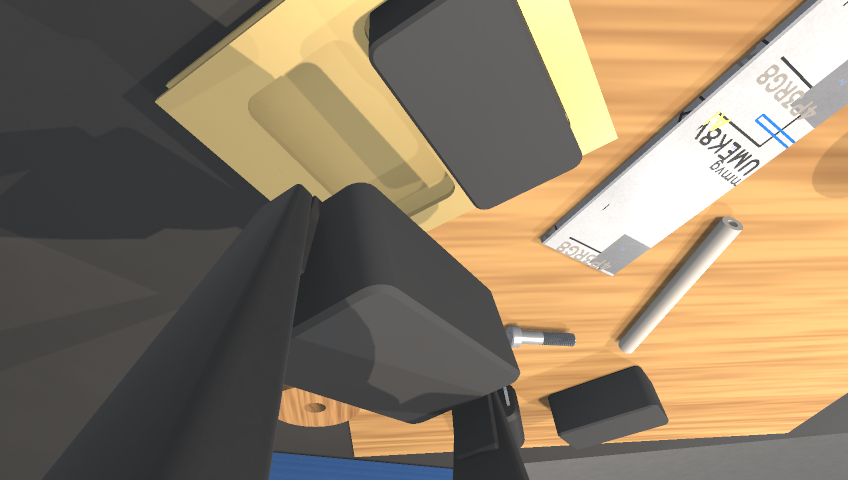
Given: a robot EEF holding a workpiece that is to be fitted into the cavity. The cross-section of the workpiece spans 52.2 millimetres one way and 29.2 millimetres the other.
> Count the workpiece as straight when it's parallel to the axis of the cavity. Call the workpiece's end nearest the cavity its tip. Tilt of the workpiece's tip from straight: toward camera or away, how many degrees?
Toward, 4°

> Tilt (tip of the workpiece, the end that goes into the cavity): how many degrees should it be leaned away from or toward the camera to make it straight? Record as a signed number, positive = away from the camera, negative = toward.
4°

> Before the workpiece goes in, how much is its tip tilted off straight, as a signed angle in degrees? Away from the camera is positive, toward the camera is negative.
-4°

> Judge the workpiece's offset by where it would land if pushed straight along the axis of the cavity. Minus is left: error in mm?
5.9 mm

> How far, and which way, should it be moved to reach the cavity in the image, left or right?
5.9 mm left

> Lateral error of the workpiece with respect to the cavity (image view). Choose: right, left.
Right

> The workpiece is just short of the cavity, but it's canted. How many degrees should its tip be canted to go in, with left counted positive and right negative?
-8°

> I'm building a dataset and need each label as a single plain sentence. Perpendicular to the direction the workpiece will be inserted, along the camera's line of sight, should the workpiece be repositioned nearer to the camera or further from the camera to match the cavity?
It should be repositioned nearer to the camera.

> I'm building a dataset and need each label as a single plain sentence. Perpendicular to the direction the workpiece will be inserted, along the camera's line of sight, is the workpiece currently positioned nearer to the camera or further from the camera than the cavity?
It is positioned further from the camera.

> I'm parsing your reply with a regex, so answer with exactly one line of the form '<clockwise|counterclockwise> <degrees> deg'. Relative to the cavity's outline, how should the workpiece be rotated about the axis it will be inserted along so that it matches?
clockwise 2 deg
